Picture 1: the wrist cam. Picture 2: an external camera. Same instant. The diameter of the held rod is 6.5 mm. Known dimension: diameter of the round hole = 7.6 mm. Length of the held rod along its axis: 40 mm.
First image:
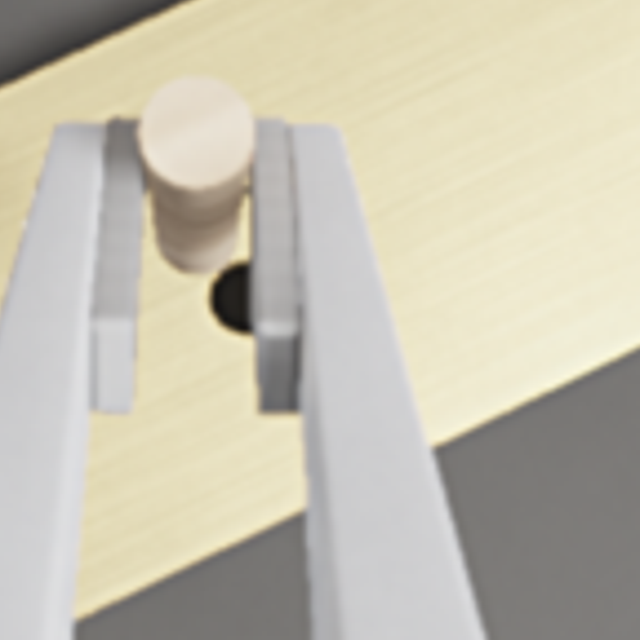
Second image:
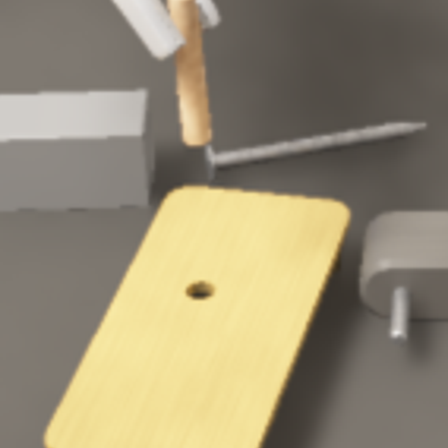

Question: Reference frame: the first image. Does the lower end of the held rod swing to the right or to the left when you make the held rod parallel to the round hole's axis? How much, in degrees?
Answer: right, 1°
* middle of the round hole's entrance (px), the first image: (246, 297)
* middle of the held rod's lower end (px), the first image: (196, 233)
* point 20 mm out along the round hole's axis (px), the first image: (247, 268)
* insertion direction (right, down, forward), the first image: [0.05, 0.27, 0.96]
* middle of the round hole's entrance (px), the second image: (200, 290)
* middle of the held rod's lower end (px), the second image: (197, 137)
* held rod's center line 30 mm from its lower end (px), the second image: (186, 30)
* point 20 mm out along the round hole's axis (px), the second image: (194, 223)
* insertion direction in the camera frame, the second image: [0.04, 0.87, 0.49]
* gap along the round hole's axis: 42.4 mm
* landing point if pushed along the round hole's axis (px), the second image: (209, 282)
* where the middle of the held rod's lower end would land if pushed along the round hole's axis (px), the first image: (204, 302)
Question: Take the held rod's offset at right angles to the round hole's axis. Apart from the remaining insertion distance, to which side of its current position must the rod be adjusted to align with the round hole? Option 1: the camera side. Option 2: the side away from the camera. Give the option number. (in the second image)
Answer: 1
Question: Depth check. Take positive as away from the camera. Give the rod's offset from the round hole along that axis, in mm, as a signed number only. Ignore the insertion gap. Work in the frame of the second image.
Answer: +3.2
